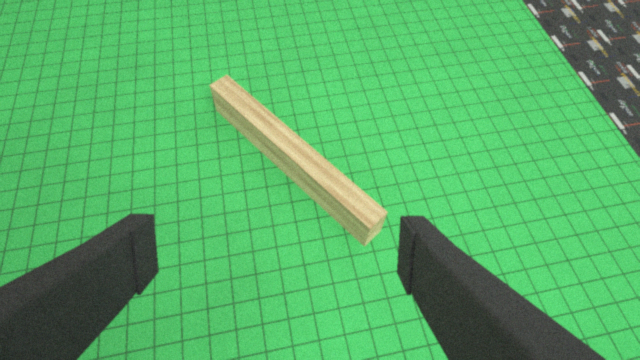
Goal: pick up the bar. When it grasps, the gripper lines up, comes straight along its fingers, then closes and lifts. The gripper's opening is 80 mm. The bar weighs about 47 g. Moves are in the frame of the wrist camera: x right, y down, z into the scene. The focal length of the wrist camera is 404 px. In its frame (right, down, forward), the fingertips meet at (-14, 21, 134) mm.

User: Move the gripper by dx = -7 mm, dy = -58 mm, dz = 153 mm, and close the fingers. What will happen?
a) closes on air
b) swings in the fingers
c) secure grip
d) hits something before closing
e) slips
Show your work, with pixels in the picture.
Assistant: Open fingertips: (233, 127) and (346, 129)
Their height above the table: 28 mm
Way in: clear.
The fingers overlap it by 12 mm from their tips.
They meet a corner or a slope.
That's too steep for friction to hold.
Answer: e
